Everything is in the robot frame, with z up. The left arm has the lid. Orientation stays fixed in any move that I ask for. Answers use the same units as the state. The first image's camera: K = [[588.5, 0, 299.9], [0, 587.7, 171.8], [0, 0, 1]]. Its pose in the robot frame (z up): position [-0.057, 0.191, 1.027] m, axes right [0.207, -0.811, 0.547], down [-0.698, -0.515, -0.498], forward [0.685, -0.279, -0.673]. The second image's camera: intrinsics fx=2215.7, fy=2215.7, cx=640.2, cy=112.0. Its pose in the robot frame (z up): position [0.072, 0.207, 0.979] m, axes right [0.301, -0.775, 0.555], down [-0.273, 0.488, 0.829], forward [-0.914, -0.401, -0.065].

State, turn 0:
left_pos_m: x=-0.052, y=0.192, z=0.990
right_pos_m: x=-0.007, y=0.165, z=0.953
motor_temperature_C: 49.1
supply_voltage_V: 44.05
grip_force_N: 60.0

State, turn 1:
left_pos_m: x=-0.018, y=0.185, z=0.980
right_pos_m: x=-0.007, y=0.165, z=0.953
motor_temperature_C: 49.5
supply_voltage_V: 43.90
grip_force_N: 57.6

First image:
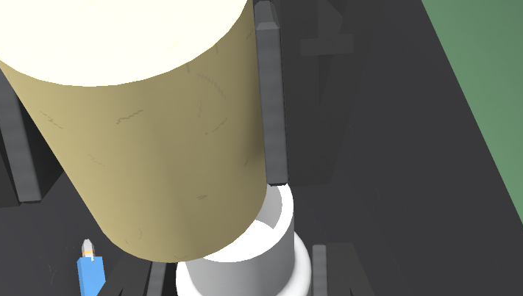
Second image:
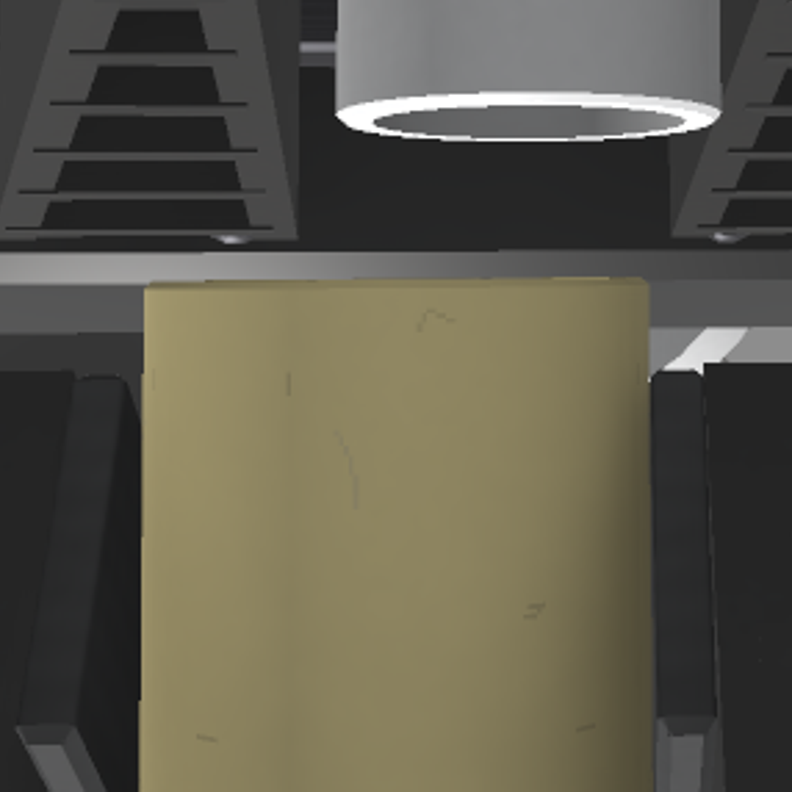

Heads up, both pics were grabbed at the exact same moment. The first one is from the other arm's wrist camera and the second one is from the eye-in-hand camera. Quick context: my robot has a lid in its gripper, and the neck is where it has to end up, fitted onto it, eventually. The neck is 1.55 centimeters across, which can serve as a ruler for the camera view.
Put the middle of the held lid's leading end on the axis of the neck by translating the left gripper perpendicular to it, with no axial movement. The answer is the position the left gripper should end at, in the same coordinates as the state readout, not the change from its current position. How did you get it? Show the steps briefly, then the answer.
Now at x=-0.018, y=0.185, z=0.980
Move by x=0.002, y=-0.004, z=0.003
x: -0.018 + 0.002 = -0.016
y: 0.185 - 0.004 = 0.181
z: 0.980 + 0.003 = 0.983
So: x=-0.016, y=0.181, z=0.983
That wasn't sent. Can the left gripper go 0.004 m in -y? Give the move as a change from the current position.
x=0.000, y=-0.004, z=0.000
